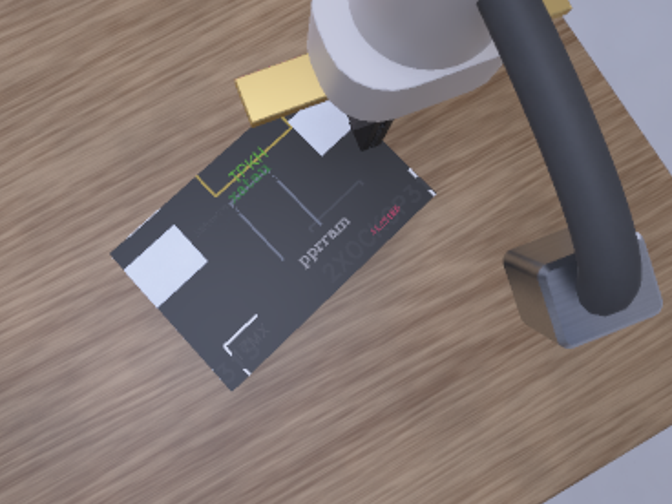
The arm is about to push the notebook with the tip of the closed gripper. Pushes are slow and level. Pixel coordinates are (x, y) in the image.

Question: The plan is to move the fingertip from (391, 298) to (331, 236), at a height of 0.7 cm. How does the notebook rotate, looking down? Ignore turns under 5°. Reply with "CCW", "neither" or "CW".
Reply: CCW
